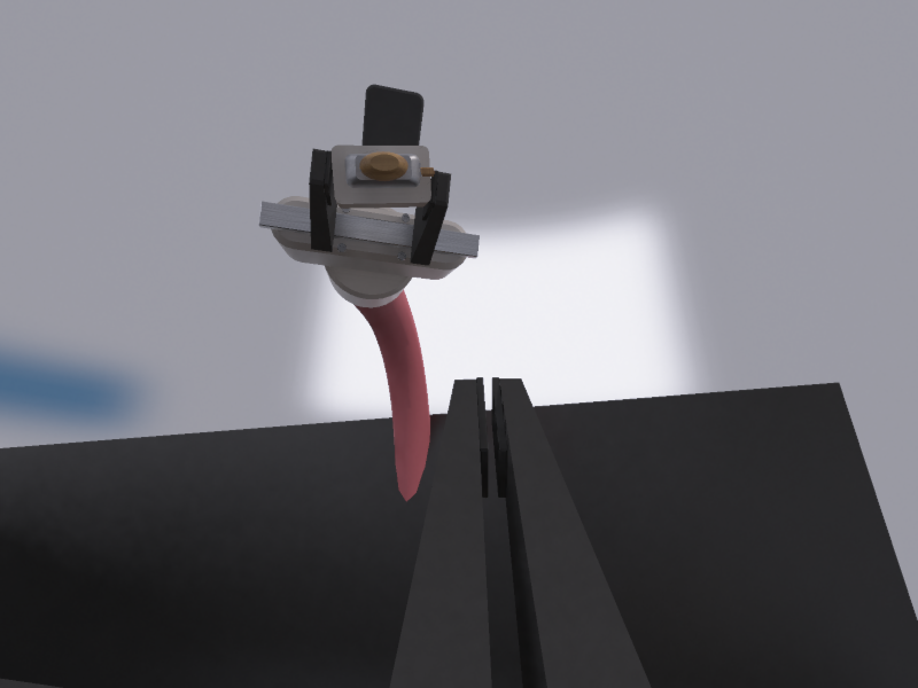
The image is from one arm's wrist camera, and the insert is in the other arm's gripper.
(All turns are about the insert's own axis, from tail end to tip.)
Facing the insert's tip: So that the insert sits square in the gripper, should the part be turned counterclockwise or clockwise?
clockwise
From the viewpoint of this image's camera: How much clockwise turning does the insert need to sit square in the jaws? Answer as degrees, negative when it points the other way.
10
